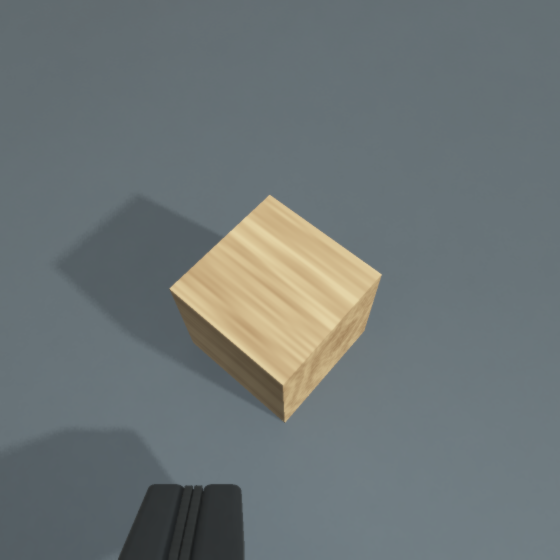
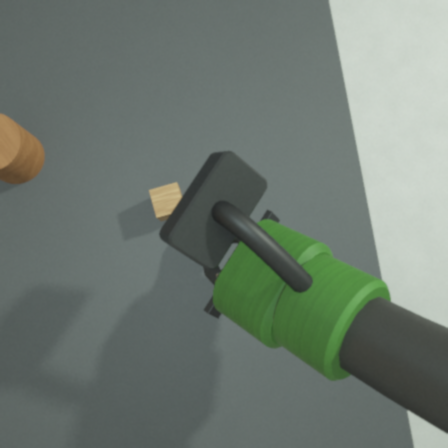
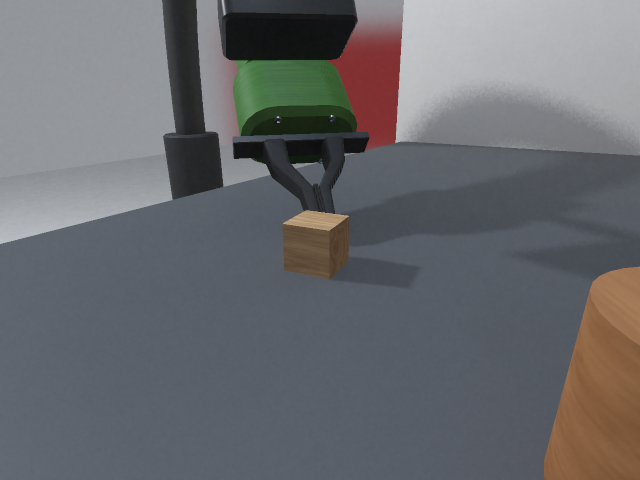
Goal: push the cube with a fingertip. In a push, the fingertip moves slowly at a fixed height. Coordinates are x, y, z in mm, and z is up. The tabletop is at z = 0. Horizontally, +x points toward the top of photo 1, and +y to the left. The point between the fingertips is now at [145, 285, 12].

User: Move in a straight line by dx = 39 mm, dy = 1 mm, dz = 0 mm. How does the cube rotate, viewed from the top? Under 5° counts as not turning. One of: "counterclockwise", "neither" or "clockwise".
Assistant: clockwise
